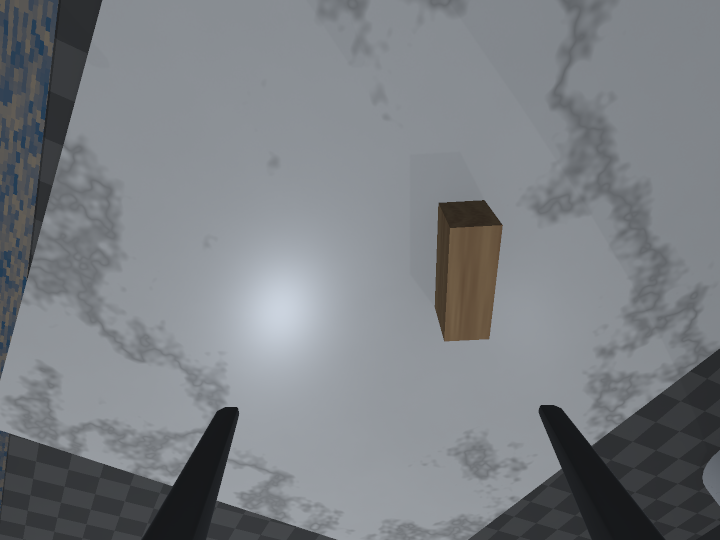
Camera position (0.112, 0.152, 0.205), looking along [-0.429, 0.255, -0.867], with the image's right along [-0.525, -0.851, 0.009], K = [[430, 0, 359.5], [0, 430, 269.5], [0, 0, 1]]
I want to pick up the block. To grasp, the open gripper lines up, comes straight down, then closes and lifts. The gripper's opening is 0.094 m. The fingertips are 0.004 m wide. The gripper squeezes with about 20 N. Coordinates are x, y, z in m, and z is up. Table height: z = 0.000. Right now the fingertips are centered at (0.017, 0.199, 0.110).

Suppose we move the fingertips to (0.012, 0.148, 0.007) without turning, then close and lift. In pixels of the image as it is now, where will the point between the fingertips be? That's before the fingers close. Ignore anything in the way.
(468, 215)

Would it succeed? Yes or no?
Yes
